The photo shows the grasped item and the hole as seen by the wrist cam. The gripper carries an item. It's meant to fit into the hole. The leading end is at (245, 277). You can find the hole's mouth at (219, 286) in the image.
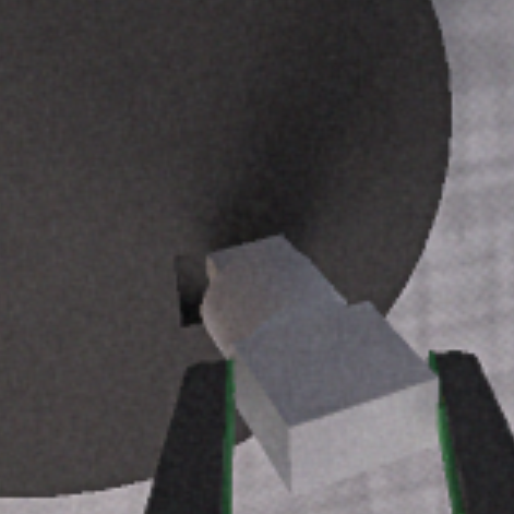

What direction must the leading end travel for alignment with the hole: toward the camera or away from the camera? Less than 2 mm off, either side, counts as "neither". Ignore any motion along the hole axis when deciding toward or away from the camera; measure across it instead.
Away
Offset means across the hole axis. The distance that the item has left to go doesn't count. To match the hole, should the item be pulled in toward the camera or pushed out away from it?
Pushed out
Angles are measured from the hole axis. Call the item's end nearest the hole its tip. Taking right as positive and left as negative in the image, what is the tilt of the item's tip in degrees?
-12.0°
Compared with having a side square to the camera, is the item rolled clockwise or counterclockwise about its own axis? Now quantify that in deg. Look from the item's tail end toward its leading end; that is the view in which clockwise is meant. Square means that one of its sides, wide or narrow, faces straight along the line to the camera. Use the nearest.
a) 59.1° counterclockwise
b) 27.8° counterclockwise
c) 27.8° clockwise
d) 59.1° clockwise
c
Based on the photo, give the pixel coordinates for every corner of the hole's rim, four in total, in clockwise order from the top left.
(175, 257), (256, 245), (260, 314), (182, 326)
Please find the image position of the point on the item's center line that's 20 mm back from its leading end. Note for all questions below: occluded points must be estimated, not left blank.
(294, 341)
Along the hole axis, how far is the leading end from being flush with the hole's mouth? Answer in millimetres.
4.3 mm
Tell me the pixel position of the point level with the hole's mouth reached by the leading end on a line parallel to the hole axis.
(241, 263)
